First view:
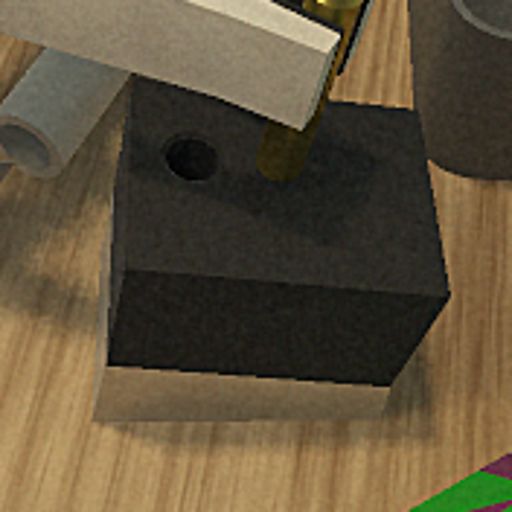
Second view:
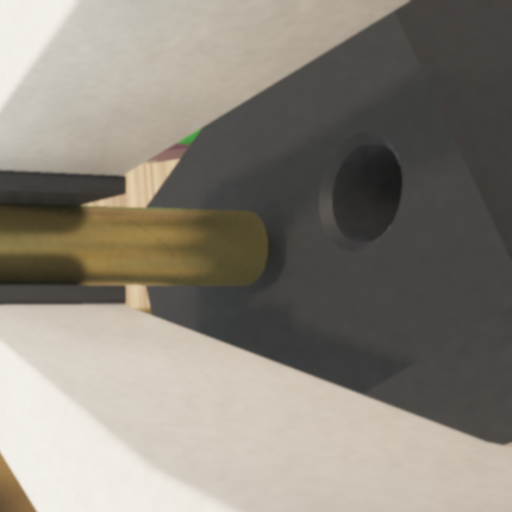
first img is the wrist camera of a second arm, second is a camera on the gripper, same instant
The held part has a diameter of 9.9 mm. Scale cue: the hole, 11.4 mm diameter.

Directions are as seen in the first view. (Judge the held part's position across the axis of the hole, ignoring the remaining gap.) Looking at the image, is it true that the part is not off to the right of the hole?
No

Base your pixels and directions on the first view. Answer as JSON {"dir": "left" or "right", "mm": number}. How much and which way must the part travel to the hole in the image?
{"dir": "left", "mm": 17.5}

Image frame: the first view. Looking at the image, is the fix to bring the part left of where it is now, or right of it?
The fix is to bring it left.

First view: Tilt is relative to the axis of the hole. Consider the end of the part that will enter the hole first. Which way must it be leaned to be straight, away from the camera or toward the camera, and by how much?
Away from the camera, 3°

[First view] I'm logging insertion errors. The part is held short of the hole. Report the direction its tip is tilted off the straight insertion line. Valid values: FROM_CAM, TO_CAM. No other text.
TO_CAM
